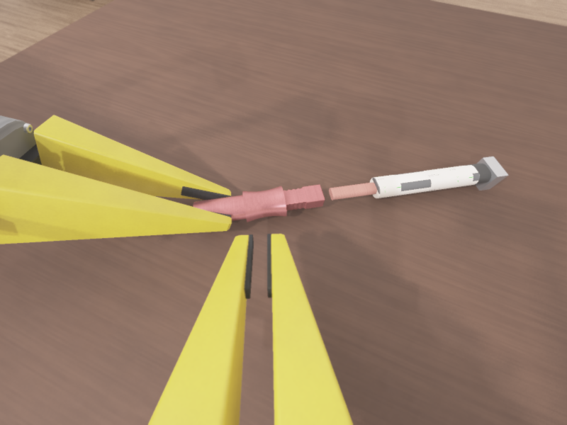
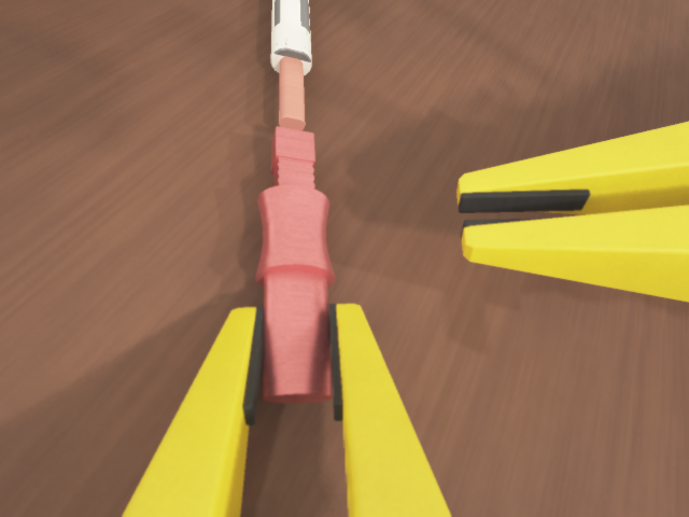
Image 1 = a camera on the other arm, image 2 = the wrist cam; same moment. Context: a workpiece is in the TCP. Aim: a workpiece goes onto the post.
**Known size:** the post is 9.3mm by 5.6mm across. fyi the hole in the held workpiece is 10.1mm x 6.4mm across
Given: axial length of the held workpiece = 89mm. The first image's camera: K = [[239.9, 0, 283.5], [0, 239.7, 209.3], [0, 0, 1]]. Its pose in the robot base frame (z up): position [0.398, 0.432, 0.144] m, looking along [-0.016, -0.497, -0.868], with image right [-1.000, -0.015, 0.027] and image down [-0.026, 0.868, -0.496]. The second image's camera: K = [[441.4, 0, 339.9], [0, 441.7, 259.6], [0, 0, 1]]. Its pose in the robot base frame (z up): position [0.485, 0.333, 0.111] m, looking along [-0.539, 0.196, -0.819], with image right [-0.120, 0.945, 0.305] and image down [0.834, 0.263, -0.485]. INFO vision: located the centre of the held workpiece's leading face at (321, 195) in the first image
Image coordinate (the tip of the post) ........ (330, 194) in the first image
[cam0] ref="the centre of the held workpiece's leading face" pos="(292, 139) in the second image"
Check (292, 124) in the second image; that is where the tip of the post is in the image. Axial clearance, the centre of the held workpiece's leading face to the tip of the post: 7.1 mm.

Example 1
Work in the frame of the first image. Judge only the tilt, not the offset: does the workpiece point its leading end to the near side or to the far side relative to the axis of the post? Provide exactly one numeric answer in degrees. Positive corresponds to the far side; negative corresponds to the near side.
0.4
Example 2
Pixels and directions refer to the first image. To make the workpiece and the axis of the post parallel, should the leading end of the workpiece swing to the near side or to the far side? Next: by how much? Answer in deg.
Near side, 0.4 deg
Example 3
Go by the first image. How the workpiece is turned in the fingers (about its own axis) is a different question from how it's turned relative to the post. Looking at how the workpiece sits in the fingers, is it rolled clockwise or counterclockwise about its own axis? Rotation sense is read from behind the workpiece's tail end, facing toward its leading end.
Clockwise
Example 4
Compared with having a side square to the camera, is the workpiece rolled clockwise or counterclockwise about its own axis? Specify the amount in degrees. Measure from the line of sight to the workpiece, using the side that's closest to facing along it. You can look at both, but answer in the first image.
Counterclockwise, 31.2 deg
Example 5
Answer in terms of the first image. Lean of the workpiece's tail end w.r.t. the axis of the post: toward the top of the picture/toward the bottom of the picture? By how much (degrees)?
Down, 0.5 deg
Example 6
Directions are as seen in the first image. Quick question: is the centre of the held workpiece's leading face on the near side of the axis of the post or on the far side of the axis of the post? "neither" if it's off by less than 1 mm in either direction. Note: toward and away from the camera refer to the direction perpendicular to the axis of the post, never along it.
neither
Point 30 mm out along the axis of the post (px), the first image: (290, 199)
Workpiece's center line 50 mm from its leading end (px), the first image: (252, 205)
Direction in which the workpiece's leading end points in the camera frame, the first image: [0.98, -0.15, 0.12]
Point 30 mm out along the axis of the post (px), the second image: (292, 190)
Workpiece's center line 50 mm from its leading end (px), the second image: (295, 264)
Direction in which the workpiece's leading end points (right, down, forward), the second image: [-0.07, -0.87, 0.49]
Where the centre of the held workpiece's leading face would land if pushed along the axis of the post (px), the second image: (292, 124)
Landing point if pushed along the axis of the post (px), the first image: (330, 194)
